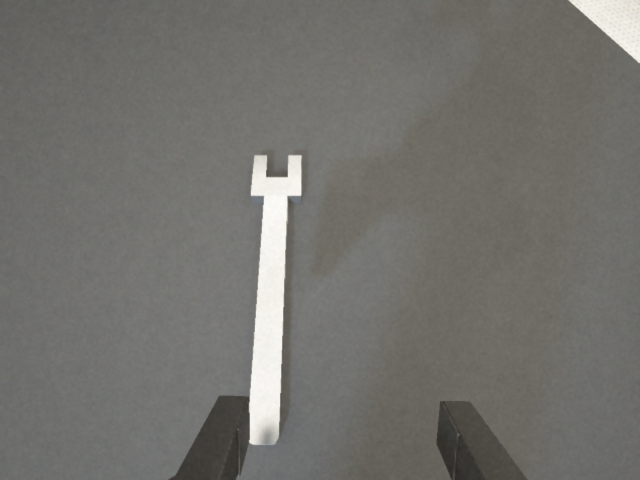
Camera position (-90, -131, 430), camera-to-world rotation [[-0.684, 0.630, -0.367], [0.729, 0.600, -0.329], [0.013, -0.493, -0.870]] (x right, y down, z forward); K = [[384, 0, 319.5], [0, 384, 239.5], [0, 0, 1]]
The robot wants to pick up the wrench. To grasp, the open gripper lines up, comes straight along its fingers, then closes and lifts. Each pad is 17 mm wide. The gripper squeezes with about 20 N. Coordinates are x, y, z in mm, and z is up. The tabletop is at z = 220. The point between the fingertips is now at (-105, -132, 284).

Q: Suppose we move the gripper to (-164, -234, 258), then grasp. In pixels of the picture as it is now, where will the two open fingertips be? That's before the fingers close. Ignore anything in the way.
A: (212, 195) and (331, 198)

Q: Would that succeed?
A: No
